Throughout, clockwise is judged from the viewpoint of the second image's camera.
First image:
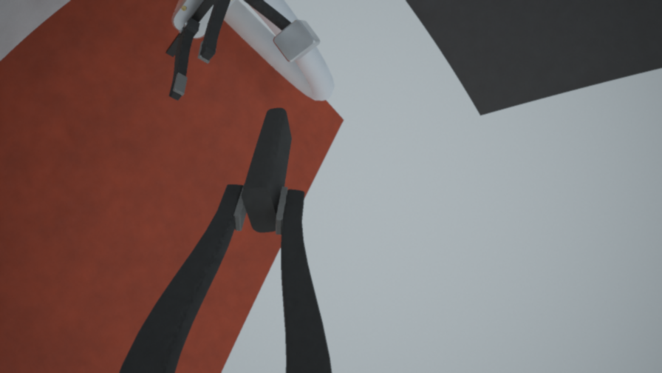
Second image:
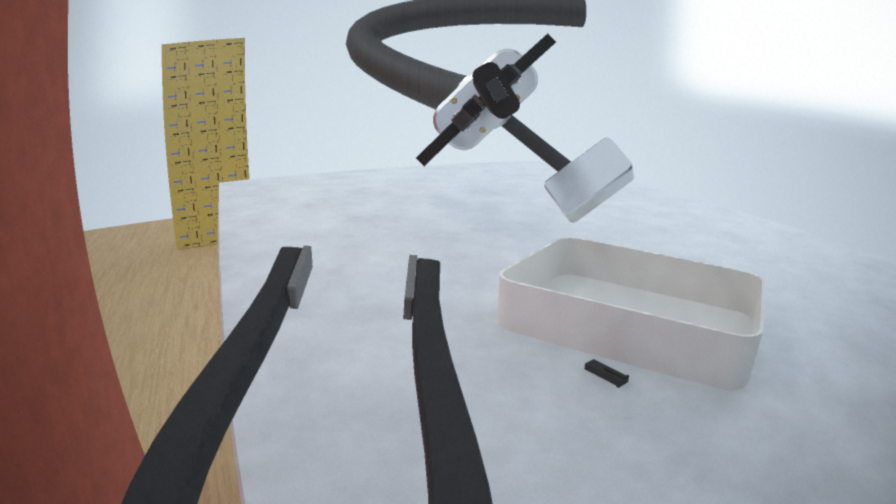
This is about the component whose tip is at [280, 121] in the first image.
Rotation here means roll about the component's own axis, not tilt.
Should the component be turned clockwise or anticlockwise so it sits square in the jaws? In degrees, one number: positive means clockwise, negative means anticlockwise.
-13
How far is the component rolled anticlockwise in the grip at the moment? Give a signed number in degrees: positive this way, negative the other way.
-13
